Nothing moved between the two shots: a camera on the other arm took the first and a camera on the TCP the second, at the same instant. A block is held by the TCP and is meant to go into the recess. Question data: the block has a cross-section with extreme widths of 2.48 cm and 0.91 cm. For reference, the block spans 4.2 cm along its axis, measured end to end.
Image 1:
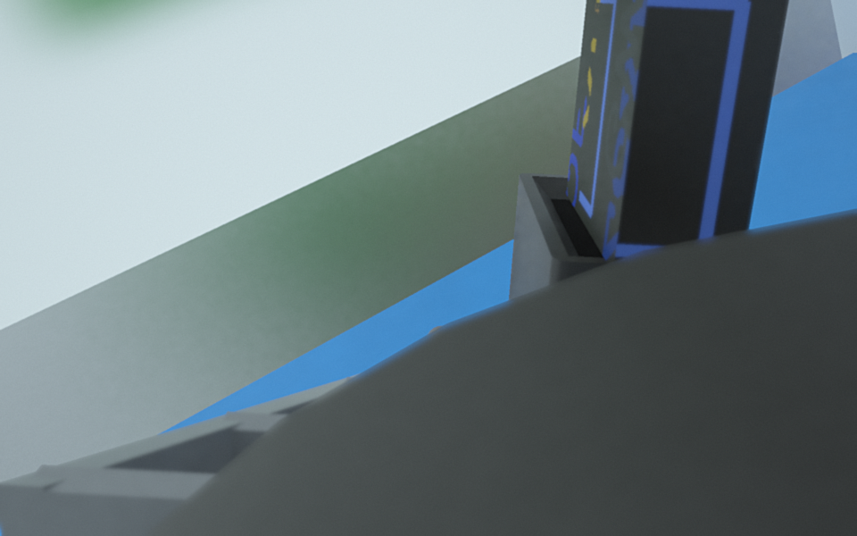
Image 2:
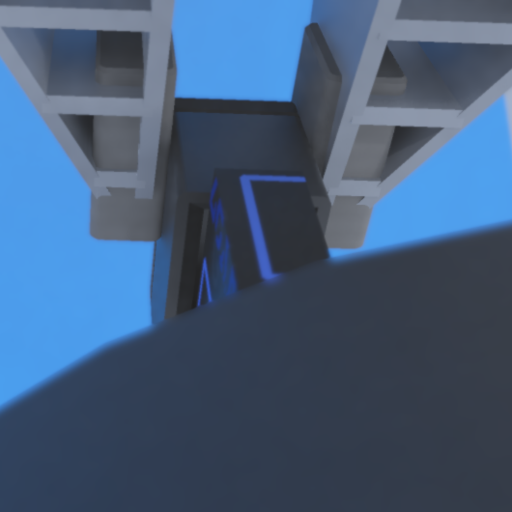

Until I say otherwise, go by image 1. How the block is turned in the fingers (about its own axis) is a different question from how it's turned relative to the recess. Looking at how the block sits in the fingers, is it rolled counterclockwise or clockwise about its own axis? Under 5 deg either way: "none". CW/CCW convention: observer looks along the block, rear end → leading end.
none

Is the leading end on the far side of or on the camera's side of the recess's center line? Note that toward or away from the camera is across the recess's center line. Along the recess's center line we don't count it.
Camera's side

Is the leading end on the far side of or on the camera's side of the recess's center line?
Camera's side
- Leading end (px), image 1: (638, 231)
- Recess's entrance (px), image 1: (620, 212)
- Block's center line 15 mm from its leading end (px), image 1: (662, 51)
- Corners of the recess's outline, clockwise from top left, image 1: (551, 180), (642, 185), (714, 256), (590, 249)
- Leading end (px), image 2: (242, 265)
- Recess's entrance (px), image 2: (235, 311)
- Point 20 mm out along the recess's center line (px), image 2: (257, 437)
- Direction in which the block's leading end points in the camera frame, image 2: [0.03, -0.61, 0.79]
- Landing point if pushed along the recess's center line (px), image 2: (242, 264)
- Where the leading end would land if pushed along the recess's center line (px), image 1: (638, 233)

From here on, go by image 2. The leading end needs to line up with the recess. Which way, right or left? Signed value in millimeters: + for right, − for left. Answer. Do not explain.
-1.7

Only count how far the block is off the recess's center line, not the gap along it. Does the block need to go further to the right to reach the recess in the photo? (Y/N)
N
